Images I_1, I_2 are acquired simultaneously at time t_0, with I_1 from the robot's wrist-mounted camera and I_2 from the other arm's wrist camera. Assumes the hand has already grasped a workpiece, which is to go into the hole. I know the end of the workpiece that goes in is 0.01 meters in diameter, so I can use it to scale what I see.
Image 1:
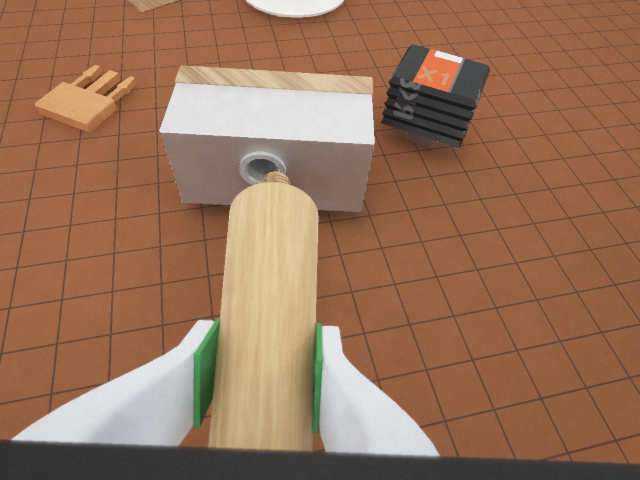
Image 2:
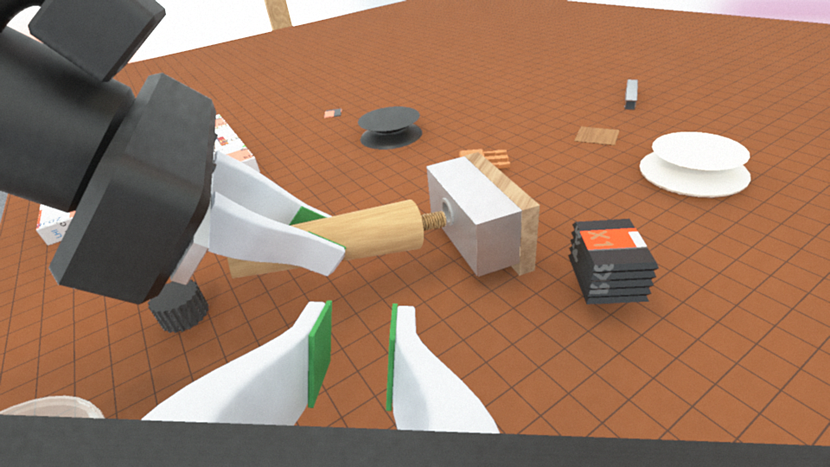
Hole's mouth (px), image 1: [262, 171]
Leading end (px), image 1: [276, 182]
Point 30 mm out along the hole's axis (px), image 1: [253, 238]
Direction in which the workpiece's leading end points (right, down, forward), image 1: [-0.04, -0.72, 0.69]
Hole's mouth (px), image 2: [446, 212]
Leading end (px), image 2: [442, 219]
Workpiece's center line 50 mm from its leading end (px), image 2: [361, 234]
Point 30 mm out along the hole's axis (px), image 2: [399, 225]
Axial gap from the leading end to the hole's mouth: 4.4 mm
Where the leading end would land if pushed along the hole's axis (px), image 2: [449, 217]
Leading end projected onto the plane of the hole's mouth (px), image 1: [277, 173]
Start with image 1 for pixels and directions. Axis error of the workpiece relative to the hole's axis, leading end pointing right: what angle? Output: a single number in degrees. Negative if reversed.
-1.9
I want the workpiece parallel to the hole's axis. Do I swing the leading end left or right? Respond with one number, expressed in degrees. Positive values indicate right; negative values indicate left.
1.9
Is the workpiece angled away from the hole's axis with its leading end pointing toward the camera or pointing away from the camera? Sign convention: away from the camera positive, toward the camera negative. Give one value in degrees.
9.1
